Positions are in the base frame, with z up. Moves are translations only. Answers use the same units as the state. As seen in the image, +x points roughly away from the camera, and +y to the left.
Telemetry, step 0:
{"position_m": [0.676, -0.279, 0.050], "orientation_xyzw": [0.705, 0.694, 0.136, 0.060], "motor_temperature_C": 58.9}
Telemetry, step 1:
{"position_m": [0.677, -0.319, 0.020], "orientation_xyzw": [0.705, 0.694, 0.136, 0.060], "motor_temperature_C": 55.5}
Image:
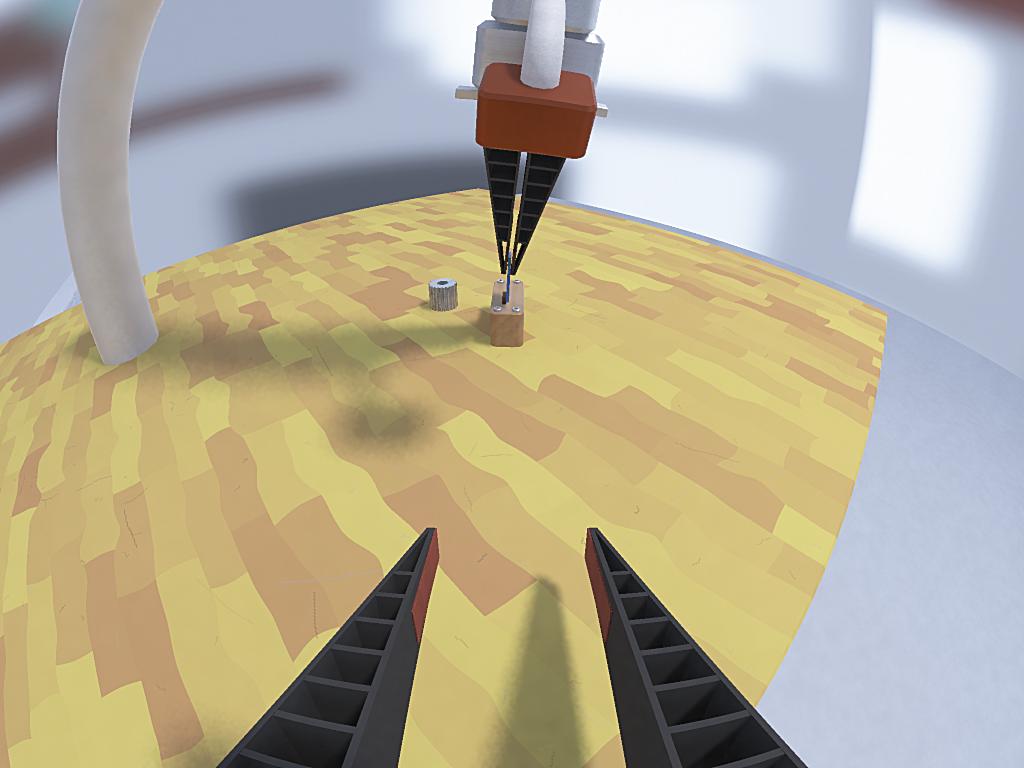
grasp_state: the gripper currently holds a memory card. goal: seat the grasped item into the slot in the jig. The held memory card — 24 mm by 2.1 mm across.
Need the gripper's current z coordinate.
0.020

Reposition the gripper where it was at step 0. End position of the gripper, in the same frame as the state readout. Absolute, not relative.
[0.676, -0.279, 0.050]
